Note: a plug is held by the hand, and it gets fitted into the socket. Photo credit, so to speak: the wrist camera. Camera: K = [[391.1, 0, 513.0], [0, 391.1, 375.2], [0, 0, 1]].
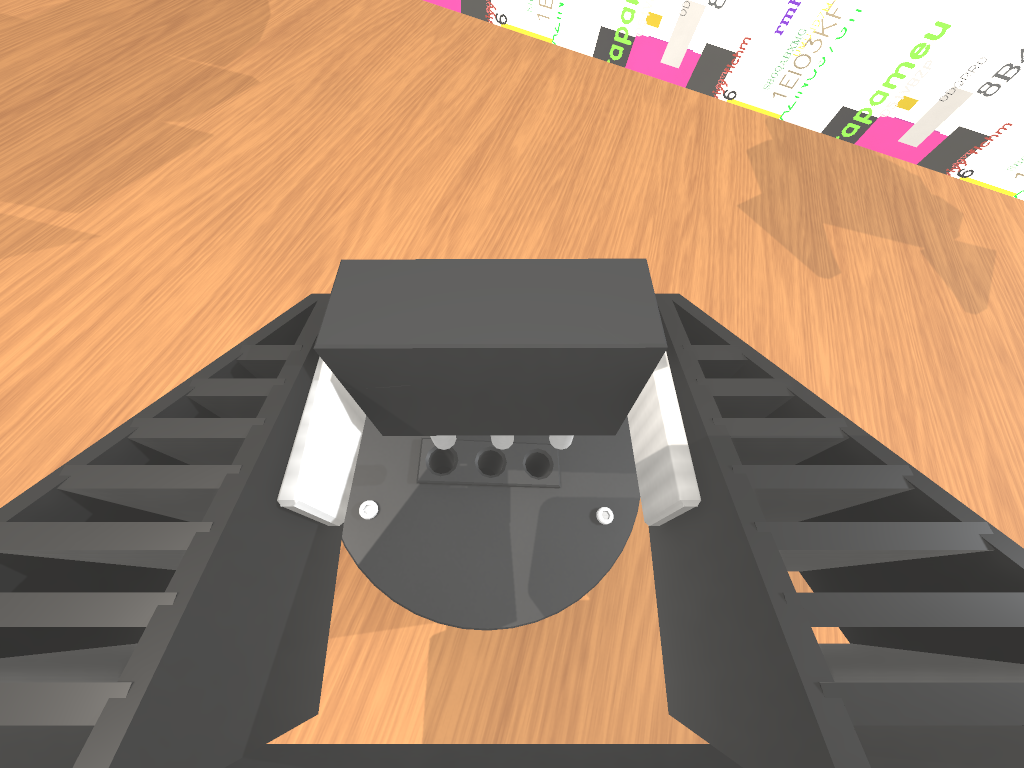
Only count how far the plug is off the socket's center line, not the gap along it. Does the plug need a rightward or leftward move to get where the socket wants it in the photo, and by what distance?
Leftward, 0.8 mm
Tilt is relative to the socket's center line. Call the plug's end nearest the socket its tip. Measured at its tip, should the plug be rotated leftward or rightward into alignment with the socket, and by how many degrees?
Leftward, 8.7°
